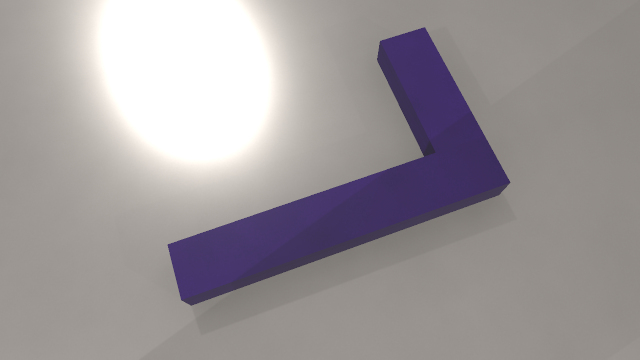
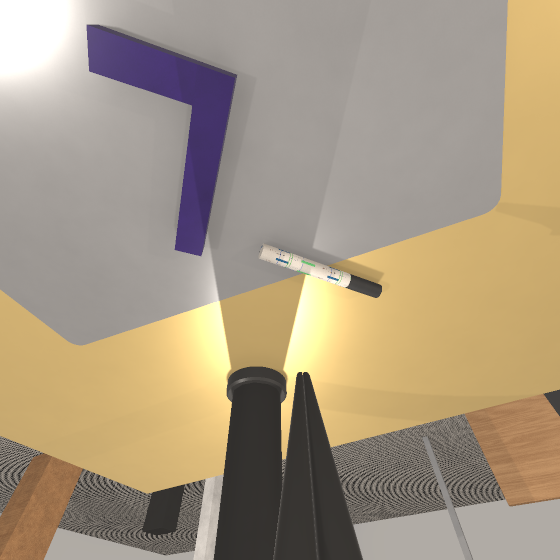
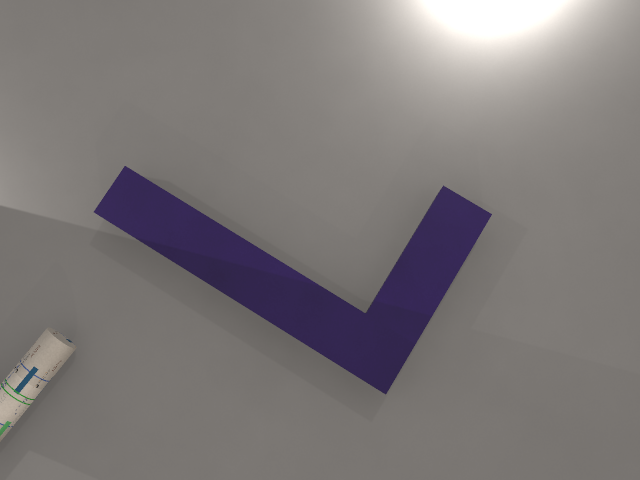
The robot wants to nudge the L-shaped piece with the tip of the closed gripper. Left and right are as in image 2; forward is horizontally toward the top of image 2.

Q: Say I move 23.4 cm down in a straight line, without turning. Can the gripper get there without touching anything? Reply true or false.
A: false
